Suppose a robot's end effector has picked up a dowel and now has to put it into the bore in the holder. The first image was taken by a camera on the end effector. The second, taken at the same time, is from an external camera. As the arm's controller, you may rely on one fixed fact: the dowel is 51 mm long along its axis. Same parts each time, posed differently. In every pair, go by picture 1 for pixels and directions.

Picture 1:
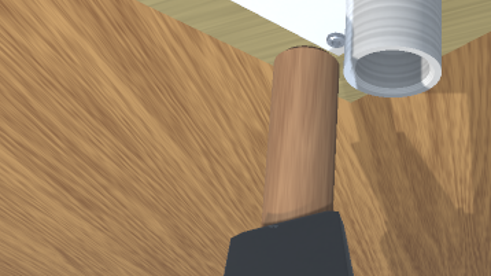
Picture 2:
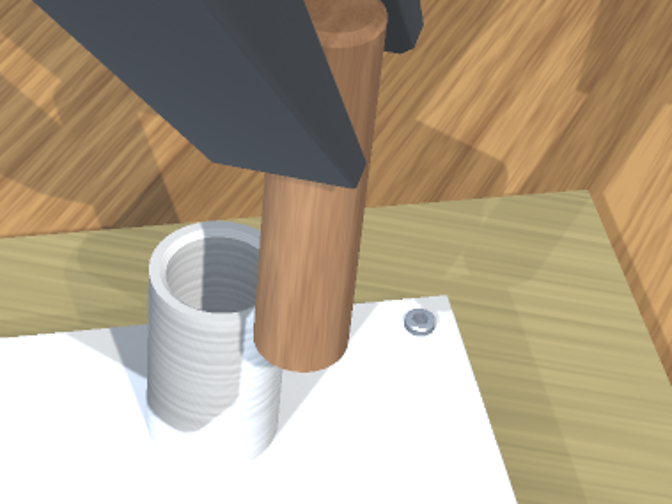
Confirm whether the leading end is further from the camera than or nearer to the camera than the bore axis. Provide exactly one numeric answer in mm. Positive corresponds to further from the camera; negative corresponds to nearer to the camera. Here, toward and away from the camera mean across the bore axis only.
-3.3
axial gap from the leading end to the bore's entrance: 0.2 mm

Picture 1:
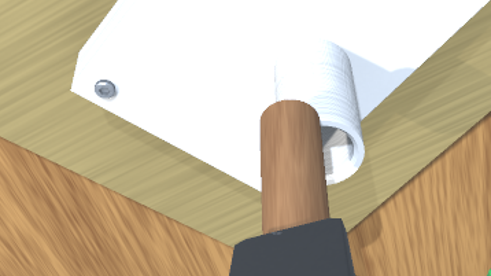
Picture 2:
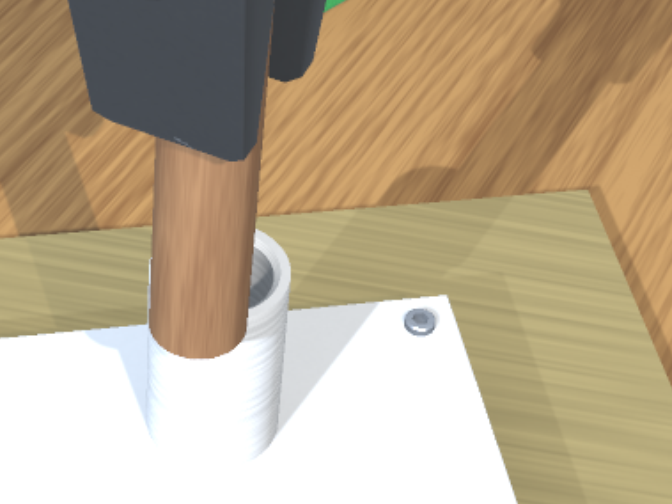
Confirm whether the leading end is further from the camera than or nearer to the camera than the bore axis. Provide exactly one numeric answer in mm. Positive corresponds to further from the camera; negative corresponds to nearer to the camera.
-12.0
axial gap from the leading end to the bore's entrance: 2.8 mm

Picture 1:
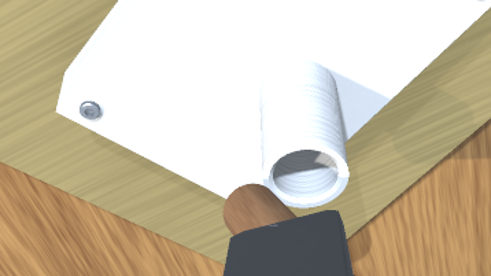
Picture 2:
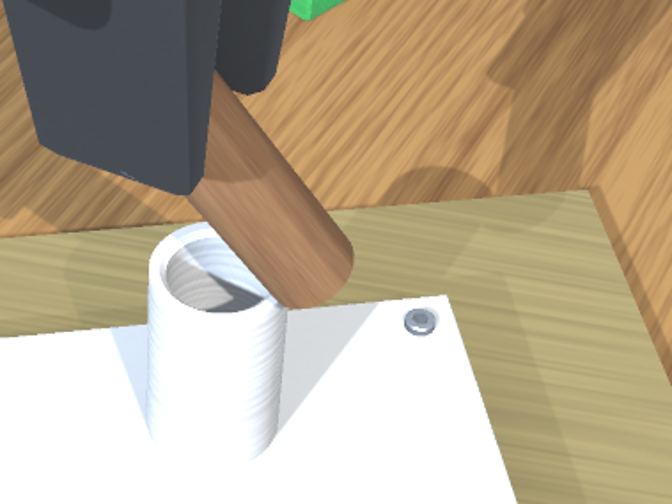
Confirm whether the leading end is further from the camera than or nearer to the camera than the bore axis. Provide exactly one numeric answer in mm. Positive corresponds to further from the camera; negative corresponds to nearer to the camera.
3.6
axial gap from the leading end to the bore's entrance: 4.8 mm
